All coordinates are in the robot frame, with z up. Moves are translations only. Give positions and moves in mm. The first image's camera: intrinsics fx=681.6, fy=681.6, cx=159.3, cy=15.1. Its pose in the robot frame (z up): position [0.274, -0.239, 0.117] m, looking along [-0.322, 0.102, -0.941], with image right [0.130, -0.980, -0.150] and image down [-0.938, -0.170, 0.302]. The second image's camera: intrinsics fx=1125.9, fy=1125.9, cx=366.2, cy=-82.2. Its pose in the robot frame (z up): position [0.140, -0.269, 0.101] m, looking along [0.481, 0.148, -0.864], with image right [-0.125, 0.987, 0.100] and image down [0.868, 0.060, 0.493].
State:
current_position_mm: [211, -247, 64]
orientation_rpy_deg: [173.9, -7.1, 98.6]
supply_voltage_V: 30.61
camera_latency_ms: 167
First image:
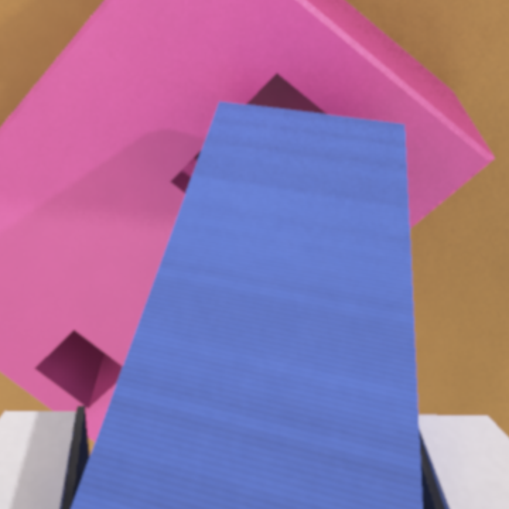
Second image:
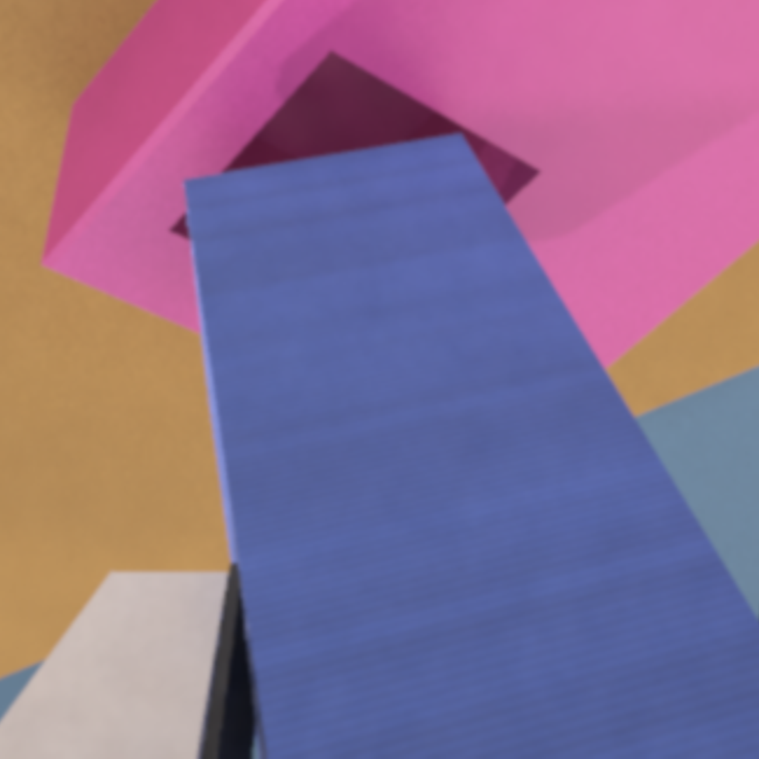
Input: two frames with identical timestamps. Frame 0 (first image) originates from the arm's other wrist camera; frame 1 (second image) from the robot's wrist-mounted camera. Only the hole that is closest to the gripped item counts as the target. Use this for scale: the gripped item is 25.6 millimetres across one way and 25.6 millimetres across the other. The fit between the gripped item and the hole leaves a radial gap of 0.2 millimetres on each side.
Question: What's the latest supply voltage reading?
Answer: 30.61 V
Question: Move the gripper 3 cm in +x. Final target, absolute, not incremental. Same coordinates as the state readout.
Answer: [241, -247, 64]
